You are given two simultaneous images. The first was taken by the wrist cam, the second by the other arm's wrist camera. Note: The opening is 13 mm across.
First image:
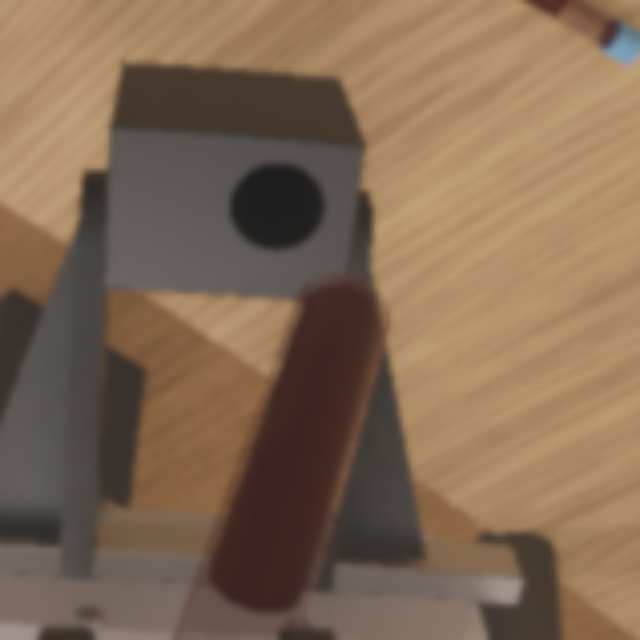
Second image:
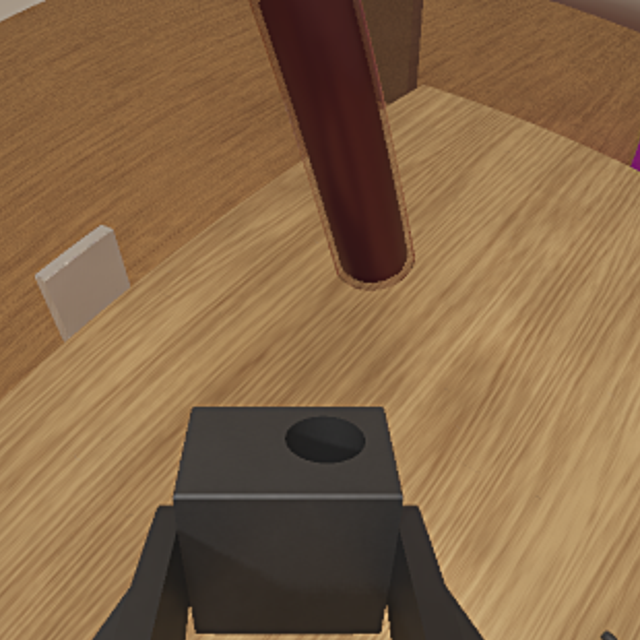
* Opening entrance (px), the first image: (277, 207)
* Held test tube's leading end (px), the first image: (345, 306)
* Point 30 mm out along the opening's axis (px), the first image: (292, 304)
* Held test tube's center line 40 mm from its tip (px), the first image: (253, 587)
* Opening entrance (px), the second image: (325, 438)
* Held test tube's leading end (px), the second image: (376, 266)
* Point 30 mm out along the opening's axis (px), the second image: (332, 262)
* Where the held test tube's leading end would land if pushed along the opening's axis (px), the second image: (362, 438)
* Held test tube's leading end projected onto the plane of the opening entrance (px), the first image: (322, 210)
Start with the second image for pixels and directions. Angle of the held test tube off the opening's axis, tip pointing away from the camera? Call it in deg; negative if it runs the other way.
21
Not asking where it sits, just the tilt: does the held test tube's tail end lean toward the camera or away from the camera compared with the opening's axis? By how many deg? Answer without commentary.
Toward, 21°
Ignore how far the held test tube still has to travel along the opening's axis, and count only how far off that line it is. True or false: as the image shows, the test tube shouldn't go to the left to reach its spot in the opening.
False
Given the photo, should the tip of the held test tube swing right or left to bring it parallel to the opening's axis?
Left
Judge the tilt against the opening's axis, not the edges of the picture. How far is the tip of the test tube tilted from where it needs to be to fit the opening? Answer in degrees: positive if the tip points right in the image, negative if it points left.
+13°
